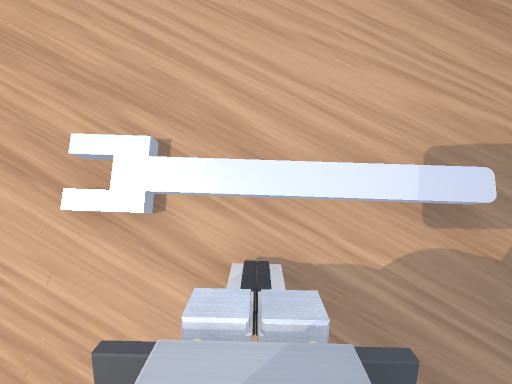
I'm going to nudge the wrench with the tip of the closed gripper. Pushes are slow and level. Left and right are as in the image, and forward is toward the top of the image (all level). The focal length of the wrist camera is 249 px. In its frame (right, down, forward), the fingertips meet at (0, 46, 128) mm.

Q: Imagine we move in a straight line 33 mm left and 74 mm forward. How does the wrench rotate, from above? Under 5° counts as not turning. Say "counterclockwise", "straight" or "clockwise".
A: clockwise

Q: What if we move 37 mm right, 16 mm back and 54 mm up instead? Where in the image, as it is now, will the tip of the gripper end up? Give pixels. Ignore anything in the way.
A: (384, 379)

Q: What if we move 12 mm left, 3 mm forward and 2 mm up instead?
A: (232, 276)
